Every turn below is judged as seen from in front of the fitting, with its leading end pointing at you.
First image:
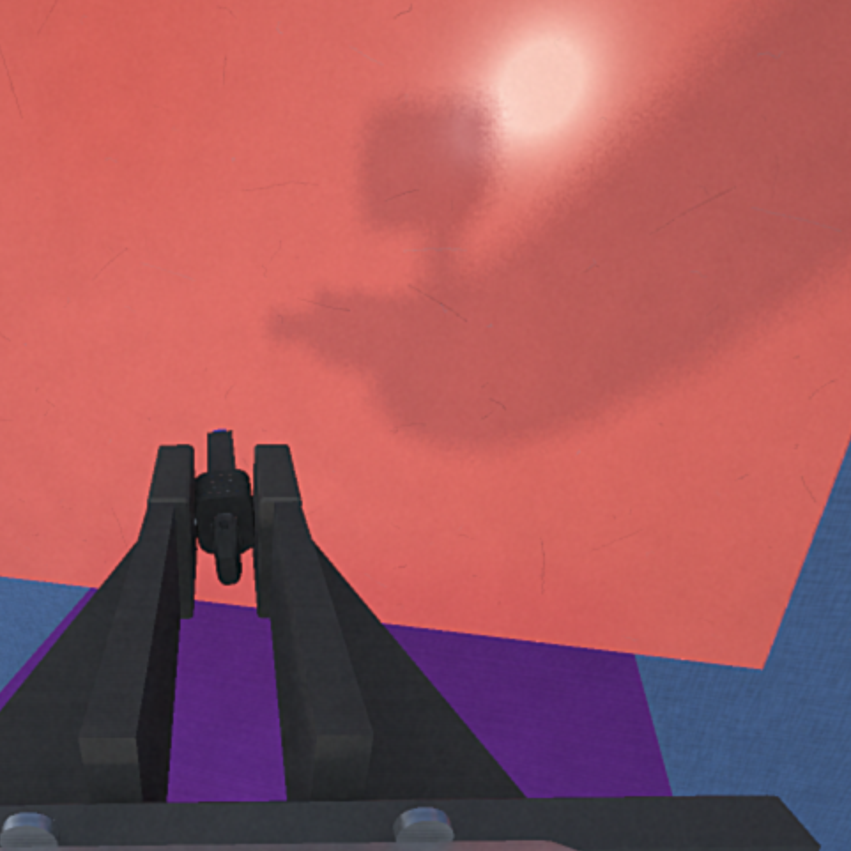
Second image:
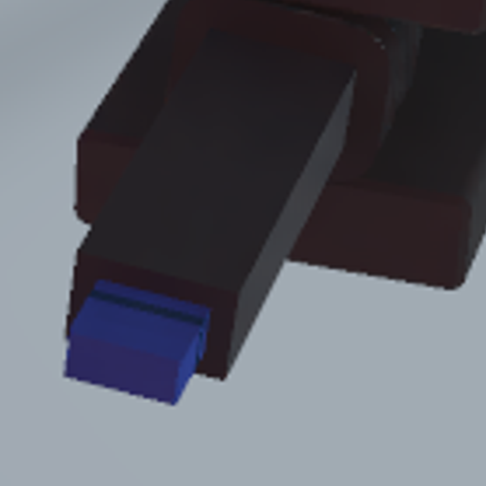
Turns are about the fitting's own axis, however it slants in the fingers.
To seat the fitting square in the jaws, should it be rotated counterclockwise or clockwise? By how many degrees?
Counterclockwise, 5°
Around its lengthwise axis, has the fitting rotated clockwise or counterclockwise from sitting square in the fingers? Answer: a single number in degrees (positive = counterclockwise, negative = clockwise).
-5
